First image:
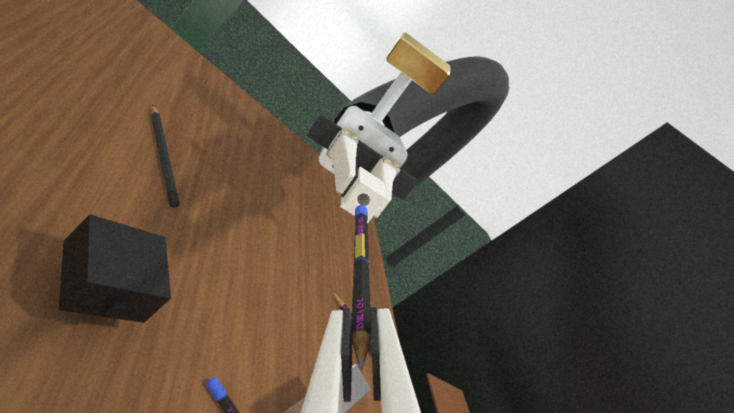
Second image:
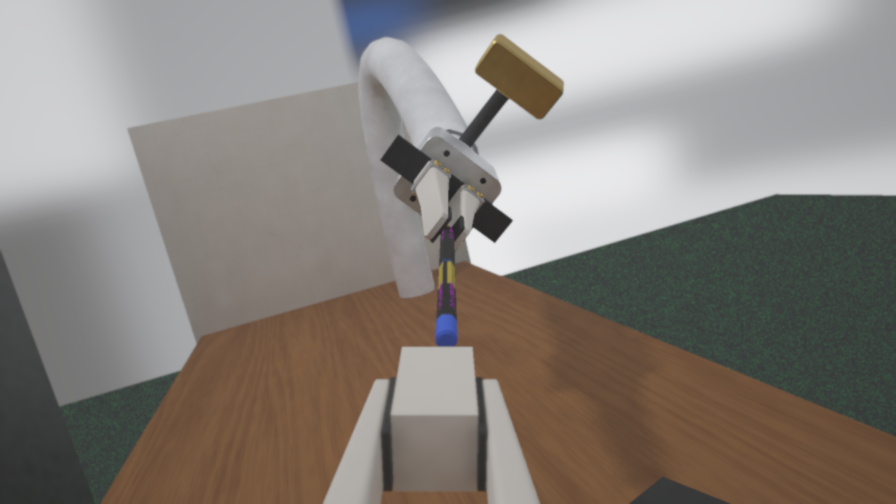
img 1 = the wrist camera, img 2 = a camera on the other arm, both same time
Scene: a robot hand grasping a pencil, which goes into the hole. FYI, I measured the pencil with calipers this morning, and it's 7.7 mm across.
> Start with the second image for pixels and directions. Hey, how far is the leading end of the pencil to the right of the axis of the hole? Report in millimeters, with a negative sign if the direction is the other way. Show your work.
Leading end at (446, 341), hole at (441, 374)
Gap along the axis ≈ 22.6 mm
Pushed straight in, it lands at (446, 375)
Its miss has a component of 4.8 px to the right
Scale that way ≈ 3.26 px/mm
Offset = 4.8 / 3.26 = 1.5 mm
Final answer: 1.5

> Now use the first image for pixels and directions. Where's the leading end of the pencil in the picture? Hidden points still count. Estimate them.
(361, 210)

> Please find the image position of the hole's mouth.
(363, 199)

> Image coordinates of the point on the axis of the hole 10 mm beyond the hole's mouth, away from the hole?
(363, 204)

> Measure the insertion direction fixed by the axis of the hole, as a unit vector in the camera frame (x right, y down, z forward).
[-0.01, -0.32, 0.95]

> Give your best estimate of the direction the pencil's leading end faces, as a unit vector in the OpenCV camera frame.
[-0.01, -0.32, 0.95]

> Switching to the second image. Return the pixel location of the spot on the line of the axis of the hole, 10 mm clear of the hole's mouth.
(441, 358)

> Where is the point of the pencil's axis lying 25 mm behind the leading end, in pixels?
(446, 311)

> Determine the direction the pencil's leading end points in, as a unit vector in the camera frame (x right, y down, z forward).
[0.00, 0.32, -0.95]

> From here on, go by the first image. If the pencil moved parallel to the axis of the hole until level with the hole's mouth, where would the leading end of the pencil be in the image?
(361, 199)
